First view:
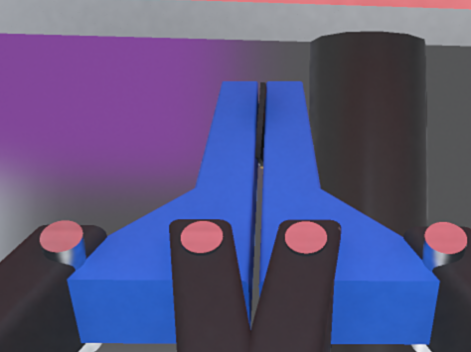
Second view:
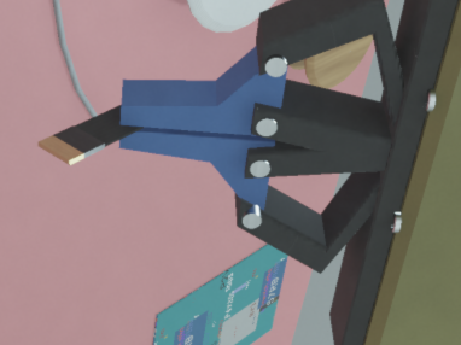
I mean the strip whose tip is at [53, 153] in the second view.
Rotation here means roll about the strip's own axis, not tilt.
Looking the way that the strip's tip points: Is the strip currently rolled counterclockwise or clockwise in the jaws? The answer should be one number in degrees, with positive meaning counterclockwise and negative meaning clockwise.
-4

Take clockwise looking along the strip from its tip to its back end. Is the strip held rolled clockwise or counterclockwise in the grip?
Counterclockwise

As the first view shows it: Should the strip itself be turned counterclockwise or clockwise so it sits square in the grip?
Counterclockwise

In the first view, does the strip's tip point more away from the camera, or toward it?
Away

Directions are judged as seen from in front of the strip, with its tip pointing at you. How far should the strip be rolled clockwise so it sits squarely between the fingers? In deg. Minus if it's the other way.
4
